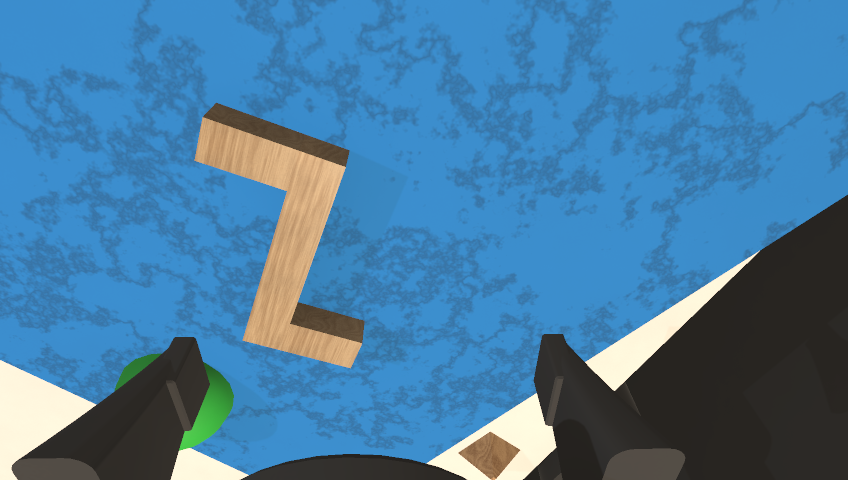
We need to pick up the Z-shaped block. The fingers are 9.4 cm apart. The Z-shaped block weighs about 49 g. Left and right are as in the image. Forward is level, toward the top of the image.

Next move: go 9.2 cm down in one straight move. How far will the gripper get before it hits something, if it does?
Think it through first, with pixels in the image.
Path of the gripper's tip: [372, 359] to [384, 202]
Height above the table: 12.6 cm to 3.5 cm
Nothing is in the way.
Answer: All the way
